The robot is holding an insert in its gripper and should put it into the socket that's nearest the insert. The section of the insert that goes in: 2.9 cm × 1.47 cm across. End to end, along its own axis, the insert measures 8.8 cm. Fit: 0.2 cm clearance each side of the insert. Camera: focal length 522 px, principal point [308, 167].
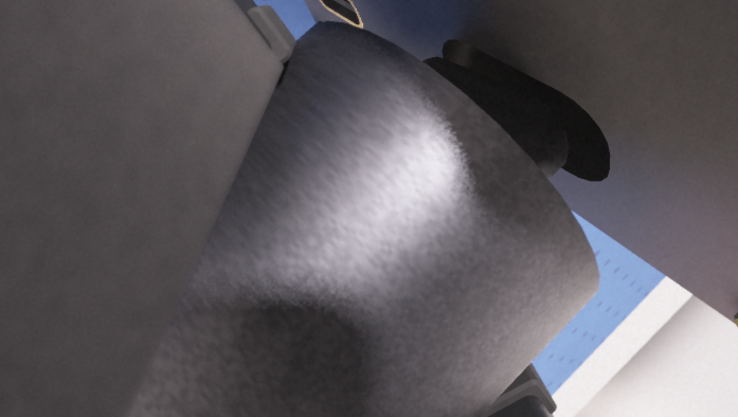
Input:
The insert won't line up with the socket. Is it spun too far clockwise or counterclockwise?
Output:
It's spun 2° too far counterclockwise.
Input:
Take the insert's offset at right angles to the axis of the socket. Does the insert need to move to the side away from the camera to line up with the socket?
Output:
No
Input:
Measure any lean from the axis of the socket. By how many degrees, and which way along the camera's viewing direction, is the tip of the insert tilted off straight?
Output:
3° away from the camera
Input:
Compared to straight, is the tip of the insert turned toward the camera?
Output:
No
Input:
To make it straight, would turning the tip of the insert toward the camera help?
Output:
Yes
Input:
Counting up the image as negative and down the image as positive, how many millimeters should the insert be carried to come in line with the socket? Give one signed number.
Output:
+3 mm
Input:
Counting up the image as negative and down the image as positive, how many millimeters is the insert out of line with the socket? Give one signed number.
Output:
-3 mm
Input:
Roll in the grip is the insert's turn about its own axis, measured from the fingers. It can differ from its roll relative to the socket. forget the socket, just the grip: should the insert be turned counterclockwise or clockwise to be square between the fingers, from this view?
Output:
counterclockwise
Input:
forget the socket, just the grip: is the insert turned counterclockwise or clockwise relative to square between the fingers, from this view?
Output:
clockwise
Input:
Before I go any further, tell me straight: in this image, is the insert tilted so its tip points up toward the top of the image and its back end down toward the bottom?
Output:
Yes
